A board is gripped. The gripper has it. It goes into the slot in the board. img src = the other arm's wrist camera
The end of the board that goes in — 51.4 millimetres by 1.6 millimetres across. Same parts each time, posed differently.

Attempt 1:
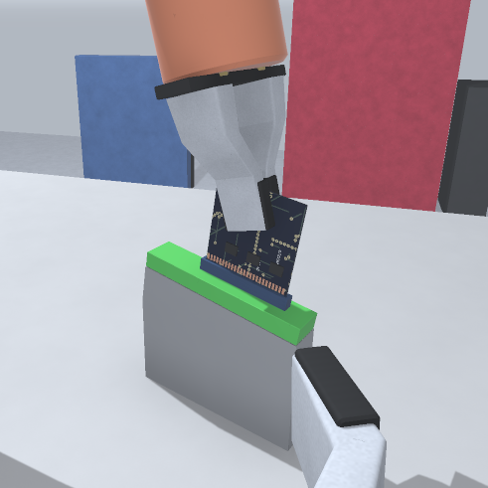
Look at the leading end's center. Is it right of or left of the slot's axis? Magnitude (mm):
0.0 mm
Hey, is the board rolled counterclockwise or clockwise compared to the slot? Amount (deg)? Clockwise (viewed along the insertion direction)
0°
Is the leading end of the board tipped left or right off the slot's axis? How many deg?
0°
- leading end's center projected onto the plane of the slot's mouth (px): [244, 276]

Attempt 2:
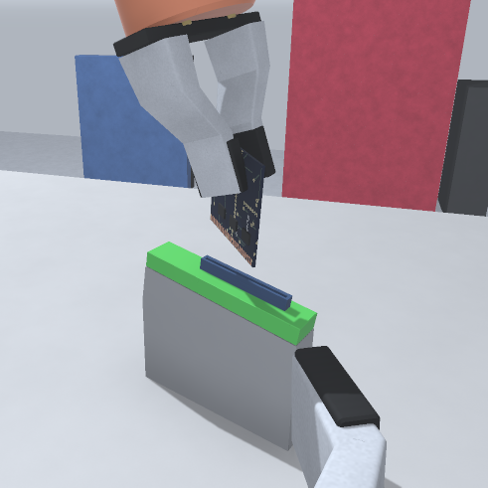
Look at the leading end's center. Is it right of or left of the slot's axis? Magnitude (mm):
10.3 mm left
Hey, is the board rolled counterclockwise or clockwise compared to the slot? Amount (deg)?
31° clockwise
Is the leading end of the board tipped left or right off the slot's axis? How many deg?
5° right
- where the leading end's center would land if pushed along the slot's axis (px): [224, 279]

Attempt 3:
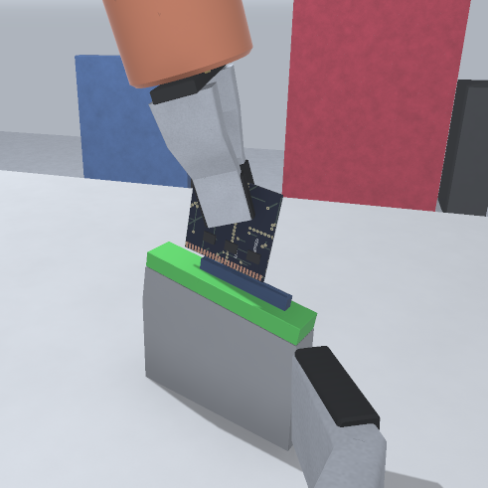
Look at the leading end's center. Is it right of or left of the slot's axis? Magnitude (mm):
13.1 mm left
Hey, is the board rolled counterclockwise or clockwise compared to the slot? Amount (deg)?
4° counterclockwise
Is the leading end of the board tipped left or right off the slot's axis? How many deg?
1° left
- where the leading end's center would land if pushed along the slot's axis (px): [222, 264]

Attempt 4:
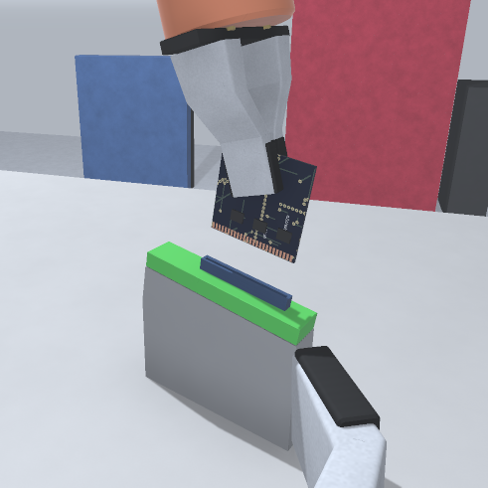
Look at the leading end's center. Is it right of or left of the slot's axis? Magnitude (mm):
0.2 mm right
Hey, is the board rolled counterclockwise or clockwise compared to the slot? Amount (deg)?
0°
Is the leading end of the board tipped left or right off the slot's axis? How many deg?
0°
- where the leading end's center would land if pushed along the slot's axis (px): [245, 276]

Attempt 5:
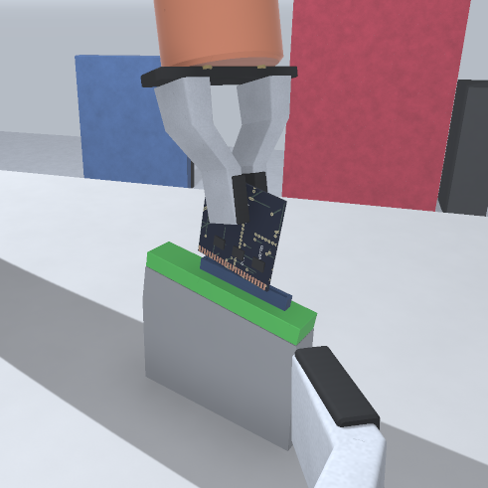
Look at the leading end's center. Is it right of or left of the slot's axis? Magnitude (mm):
7.9 mm left
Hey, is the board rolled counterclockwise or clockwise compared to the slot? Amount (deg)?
8° clockwise
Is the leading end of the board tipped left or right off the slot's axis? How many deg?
0°
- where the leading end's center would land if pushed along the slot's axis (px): [231, 270]

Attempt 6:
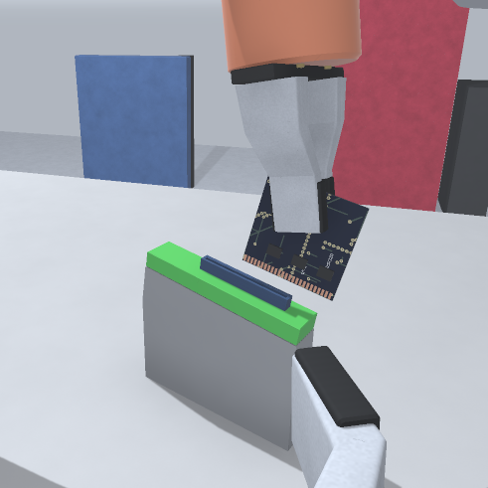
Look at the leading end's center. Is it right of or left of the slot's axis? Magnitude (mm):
21.6 mm right
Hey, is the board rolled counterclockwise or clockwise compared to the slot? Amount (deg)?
8° counterclockwise
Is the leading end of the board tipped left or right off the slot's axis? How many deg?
6° left
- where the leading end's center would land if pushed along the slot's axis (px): [283, 288]

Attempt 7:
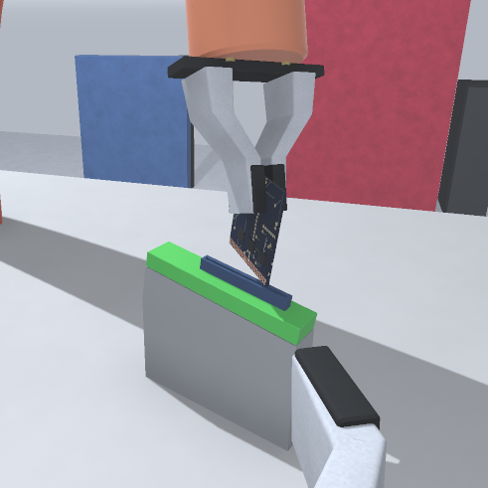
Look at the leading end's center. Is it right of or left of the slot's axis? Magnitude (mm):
0.0 mm
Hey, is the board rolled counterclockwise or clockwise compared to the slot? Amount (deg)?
35° clockwise
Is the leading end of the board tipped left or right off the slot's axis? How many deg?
1° right
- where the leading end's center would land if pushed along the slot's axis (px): [246, 268]

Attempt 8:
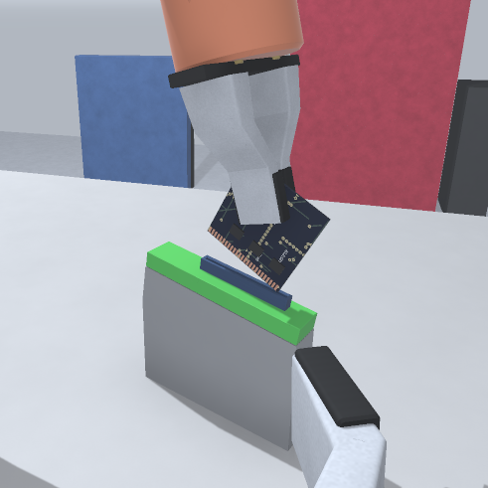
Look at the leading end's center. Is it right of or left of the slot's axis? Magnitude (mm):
3.1 mm left
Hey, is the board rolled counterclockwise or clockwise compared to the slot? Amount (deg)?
0°
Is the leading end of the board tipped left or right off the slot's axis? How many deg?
17° left
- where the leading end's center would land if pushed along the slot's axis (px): [239, 273]
